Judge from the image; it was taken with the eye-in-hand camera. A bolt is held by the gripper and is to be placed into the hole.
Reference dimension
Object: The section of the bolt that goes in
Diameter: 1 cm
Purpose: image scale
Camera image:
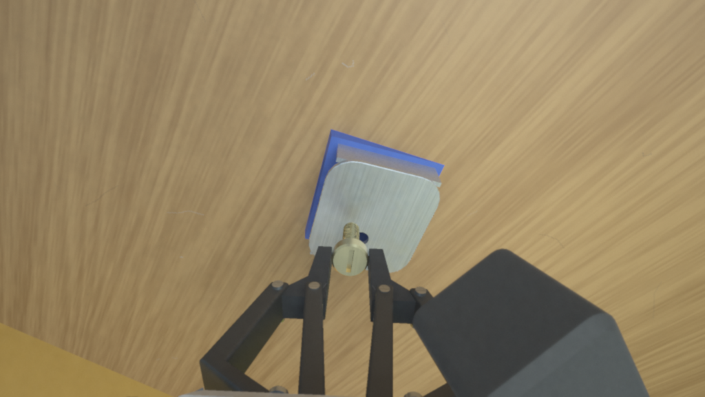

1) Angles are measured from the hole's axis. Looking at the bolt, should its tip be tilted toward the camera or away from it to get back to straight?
toward
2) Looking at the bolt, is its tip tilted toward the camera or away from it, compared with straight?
away
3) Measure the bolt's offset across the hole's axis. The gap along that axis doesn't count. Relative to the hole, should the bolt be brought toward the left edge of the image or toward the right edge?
It should be brought toward the right edge.
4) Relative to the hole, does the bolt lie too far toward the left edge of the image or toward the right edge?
It lies too far toward the left edge.
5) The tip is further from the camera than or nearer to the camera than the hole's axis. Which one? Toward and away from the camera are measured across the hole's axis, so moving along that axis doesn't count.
nearer
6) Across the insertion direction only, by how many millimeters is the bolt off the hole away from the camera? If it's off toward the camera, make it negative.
-15.6 mm
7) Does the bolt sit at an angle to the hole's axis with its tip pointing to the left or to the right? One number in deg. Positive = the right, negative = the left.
+1
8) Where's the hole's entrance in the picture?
(360, 238)
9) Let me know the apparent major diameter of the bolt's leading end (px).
16 px
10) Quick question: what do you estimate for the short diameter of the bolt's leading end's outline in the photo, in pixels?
14 px
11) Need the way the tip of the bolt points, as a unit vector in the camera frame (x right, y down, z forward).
[0.01, -0.33, 0.94]
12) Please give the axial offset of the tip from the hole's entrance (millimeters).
9.0 mm
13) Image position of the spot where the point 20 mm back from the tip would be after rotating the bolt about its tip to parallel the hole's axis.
(351, 251)
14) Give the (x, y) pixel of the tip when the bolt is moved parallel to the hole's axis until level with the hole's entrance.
(351, 220)
